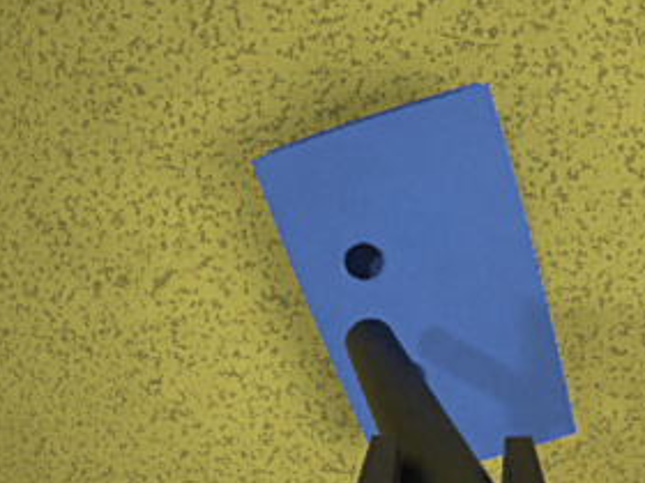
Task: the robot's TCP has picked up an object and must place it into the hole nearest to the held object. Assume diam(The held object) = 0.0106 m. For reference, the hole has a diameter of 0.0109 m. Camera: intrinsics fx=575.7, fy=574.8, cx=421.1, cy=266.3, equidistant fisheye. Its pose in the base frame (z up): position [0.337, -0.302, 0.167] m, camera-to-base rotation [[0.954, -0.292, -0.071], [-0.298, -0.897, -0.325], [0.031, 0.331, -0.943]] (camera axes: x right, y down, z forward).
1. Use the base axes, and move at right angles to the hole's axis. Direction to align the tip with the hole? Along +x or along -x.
-x

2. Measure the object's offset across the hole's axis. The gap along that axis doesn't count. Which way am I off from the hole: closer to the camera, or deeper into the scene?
Deeper into the scene.

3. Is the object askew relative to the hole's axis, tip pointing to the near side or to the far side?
far side

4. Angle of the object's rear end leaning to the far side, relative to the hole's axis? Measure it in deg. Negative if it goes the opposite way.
-8

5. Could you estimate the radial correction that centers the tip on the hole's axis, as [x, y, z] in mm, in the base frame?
[-2.4, 4.4, 0.0]

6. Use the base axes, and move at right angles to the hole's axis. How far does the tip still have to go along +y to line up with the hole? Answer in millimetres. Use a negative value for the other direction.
4.4

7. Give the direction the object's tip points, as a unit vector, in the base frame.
[-0.25, -0.03, -0.97]

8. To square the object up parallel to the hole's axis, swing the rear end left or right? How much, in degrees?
12° left

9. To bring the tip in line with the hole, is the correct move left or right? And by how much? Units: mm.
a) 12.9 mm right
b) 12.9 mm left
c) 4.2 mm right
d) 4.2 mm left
d

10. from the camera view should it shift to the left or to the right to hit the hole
to the left
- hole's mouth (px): [363, 262]
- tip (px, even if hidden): [369, 340]
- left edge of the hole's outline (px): [343, 259]
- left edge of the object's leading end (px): [348, 338]
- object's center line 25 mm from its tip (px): [394, 390]
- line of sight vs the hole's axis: 19°
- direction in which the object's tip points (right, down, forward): [-0.26, -0.22, 0.94]
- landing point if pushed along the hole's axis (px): [376, 274]
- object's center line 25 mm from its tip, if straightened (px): [361, 406]
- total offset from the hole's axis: 5.0 mm
